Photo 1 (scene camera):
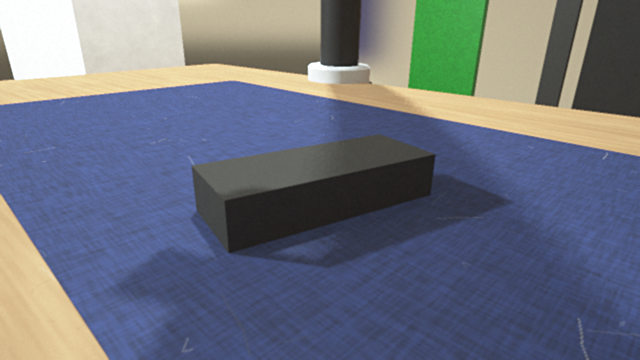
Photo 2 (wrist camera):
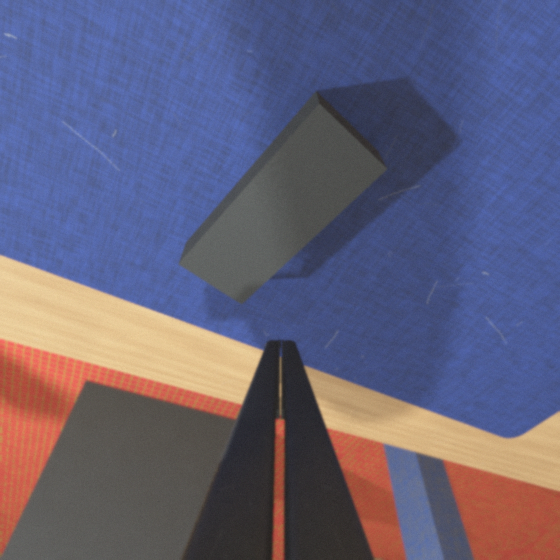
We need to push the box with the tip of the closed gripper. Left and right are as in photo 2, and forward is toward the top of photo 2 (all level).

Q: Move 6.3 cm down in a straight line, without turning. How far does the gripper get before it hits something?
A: All the way
